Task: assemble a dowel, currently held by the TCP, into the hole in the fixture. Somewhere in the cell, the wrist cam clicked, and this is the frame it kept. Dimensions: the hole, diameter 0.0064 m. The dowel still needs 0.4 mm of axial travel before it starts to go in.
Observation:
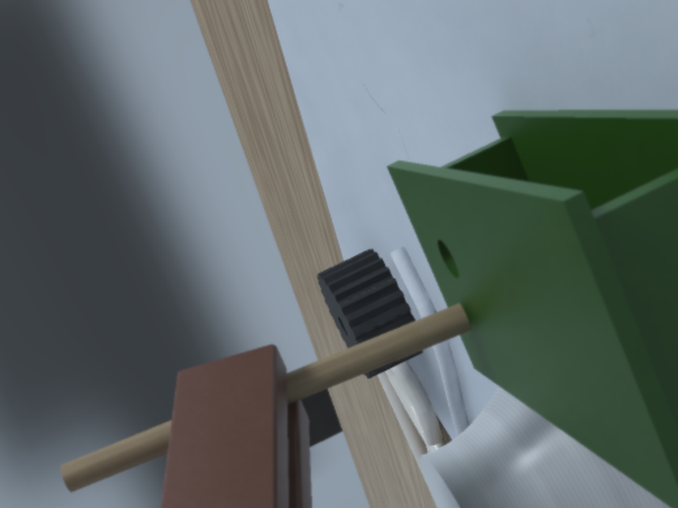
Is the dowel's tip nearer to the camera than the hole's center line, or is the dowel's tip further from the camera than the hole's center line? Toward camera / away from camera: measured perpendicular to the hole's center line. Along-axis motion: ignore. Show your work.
Tip at (464,316), hole at (448,259)
Gap along the axis ≈ 0.4 mm
Pushed straight in, it lands at (467,315)
Its miss has a component of 9.0 px further from the camera
Scale that way ≈ 1.48 px/mm
Offset = 9.0 / 1.48 = 6.1 mm
Final answer: Further

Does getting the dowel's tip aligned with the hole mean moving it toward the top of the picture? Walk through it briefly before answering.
Tip at (464,316), hole at (448,259)
Gap along the axis ≈ 0.4 mm
Pushed straight in, it lands at (467,315)
Its miss has a component of 59.2 px toward the bottom of the picture
Scale that way ≈ 6.68 px/mm
Offset = 59.2 / 6.68 = 8.9 mm
Final answer: Yes

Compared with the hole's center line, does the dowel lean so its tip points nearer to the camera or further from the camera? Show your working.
If it were straight, the dowel would be seen about 78° from end-on
It's seen about 82° from end-on
Its rear end leans 82 - 78 = 4° further from the camera, so its tip points nearer to the camera
Final answer: Nearer

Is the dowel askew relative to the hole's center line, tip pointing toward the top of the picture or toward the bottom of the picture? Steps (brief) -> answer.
Tip at (464,316)
50 mm back along its center line: (163,439)
If it were straight, that would be at (169,460)
The difference has a component of 21.2 px toward the top of the picture
At about 6.59 px/mm, that's 21.2 / 6.59 = 3.2 mm
Its rear end leans asin(3.2 / 50) = 4° that way, so its tip points toward the bottom of the picture
Final answer: Down

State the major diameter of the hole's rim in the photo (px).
43

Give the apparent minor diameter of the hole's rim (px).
10

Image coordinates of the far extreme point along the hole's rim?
(444,261)

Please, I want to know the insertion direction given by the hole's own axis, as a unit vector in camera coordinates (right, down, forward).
[0.90, -0.43, 0.04]

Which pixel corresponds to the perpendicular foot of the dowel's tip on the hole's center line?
(445,260)
